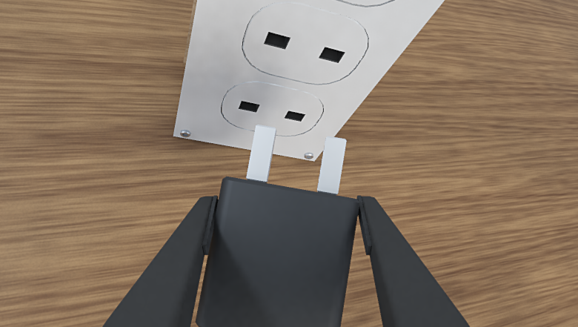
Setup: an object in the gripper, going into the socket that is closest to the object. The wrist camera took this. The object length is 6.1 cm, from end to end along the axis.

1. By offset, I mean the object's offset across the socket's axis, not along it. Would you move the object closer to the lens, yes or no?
No
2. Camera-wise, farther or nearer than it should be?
Nearer
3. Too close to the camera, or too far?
Too close.
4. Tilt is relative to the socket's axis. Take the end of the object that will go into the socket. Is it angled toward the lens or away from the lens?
Toward the lens
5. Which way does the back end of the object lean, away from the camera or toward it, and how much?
Away from the camera, 25 degrees.
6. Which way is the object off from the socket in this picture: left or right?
left
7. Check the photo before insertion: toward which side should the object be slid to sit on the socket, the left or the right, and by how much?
The right, 2 mm
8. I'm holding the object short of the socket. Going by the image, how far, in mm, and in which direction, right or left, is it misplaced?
2 mm, left
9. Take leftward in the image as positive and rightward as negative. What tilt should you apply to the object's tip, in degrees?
11°
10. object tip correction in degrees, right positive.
-11
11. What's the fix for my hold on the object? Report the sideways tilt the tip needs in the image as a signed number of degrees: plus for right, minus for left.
-11°
